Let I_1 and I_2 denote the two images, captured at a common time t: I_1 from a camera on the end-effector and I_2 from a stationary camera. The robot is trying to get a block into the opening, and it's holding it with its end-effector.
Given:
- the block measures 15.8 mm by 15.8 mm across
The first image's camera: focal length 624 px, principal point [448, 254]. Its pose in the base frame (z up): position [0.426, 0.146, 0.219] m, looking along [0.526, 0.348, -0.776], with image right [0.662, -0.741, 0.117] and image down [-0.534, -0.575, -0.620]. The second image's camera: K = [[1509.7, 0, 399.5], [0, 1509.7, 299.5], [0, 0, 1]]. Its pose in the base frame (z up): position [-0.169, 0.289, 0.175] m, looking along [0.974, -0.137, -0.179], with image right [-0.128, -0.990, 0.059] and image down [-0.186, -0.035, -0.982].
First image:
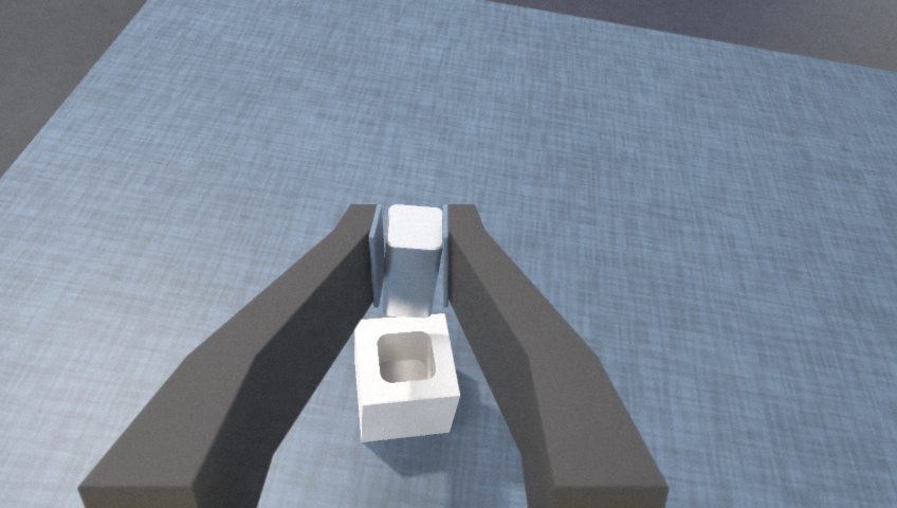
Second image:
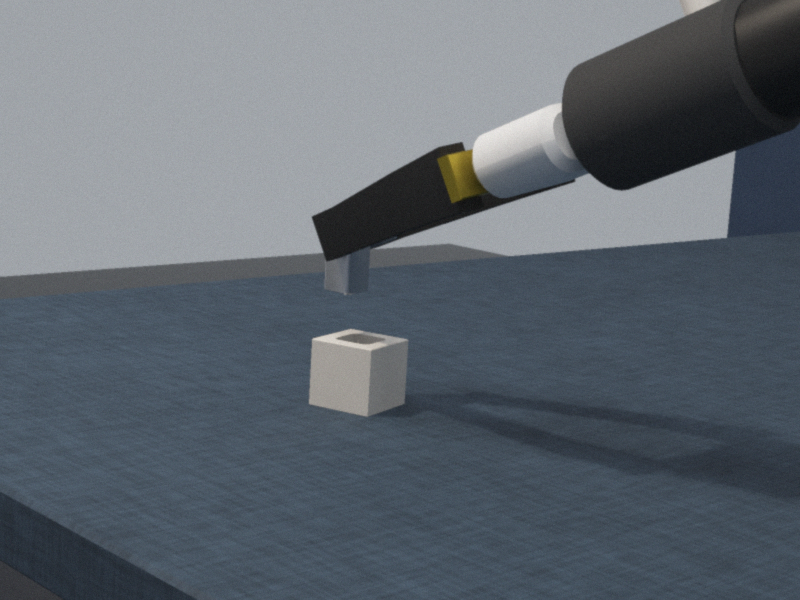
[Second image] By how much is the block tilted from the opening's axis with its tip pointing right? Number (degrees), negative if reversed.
0
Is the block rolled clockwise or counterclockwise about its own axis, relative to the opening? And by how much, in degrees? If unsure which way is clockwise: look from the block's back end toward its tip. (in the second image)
Clockwise, 10°
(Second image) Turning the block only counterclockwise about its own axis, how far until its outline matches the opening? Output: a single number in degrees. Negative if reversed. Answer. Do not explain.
10
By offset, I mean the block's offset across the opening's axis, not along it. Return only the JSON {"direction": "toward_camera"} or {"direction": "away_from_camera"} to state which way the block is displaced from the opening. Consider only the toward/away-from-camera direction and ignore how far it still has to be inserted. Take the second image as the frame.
{"direction": "away_from_camera"}
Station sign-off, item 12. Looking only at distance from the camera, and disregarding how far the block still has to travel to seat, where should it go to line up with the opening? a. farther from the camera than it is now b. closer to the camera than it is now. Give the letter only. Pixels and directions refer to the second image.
b
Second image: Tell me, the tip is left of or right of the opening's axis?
Left
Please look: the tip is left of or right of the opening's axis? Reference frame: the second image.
Left
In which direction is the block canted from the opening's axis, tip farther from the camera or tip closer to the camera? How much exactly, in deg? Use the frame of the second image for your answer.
0°
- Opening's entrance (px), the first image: [406, 356]
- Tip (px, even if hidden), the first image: [407, 297]
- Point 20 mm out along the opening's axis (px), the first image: [410, 324]
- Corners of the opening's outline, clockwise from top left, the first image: [375, 334], [429, 330], [437, 378], [380, 384]
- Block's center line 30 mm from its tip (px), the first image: [414, 237]
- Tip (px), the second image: [346, 290]
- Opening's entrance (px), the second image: [360, 338]
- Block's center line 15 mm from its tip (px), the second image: [347, 258]
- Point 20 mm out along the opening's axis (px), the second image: [363, 296]
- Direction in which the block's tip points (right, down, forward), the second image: [-0.05, 0.98, 0.18]
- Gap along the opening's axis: 21.2 mm
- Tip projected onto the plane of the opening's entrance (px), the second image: [343, 335]
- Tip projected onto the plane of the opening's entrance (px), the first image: [403, 331]
